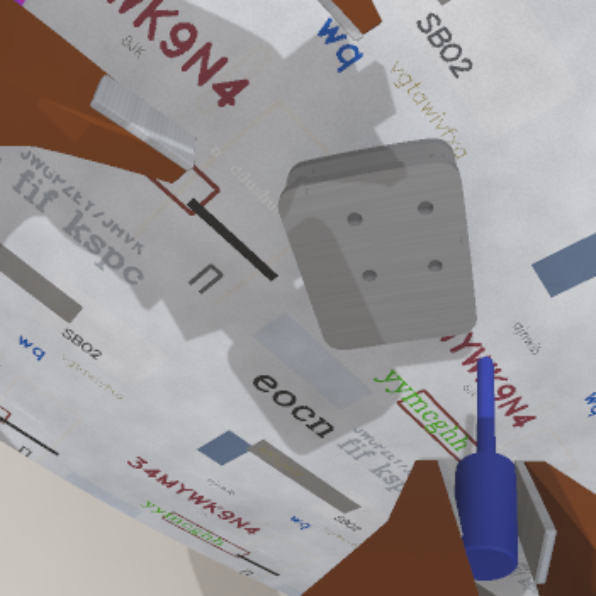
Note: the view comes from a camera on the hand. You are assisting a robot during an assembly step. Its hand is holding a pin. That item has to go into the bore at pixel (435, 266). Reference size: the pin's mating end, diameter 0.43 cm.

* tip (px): (485, 363)
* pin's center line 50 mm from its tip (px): (484, 524)
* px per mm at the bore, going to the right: 3.3
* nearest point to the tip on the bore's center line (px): (445, 351)
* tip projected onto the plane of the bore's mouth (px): (469, 277)

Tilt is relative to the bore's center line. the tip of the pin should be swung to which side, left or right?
left

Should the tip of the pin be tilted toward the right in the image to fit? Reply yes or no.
no

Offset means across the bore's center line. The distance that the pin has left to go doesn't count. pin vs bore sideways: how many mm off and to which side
9.8 mm, right

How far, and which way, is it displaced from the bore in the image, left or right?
9.8 mm right

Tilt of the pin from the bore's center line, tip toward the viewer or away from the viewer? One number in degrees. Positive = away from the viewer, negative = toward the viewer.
6.1

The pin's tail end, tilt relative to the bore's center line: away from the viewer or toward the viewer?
toward

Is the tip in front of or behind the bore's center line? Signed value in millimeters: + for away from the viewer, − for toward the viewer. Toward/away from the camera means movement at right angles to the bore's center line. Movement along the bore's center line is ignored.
6.2

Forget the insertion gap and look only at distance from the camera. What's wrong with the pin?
Too far from the camera.
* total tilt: 8.6°
